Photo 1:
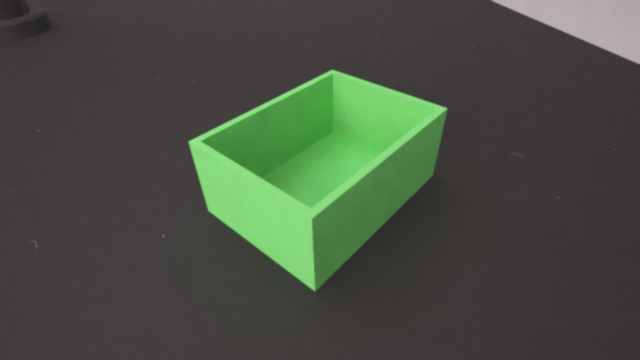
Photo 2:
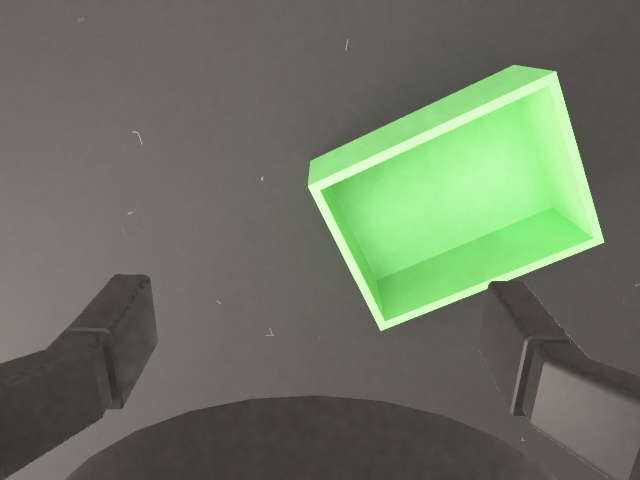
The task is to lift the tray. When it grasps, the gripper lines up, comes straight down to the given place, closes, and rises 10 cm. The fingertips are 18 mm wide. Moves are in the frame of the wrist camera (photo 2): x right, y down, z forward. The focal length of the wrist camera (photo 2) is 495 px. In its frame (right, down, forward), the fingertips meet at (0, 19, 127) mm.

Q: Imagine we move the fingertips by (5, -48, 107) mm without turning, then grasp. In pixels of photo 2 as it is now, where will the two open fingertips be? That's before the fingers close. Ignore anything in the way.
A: (240, 177) and (418, 180)

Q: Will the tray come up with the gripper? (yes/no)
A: yes
